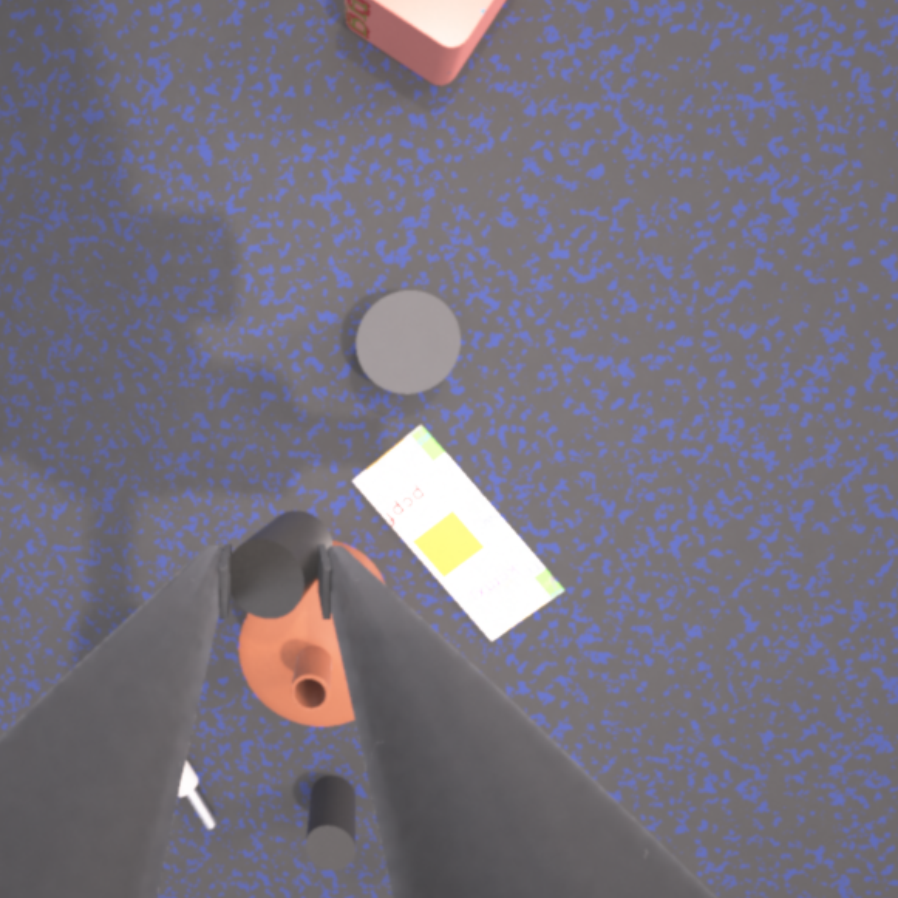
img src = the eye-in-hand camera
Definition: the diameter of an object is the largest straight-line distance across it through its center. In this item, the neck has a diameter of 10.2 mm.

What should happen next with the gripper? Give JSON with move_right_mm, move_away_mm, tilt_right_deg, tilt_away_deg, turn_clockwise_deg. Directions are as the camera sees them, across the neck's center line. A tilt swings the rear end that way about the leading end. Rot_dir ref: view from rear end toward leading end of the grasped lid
{"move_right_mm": 9.8, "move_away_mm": 40.6, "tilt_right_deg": 11, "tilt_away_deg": -1, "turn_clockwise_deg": 0}
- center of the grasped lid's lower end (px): (299, 544)
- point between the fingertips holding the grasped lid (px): (274, 566)
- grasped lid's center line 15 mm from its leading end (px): (278, 565)
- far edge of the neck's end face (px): (306, 710)
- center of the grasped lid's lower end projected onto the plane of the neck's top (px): (301, 536)
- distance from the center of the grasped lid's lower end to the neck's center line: 41.7 mm
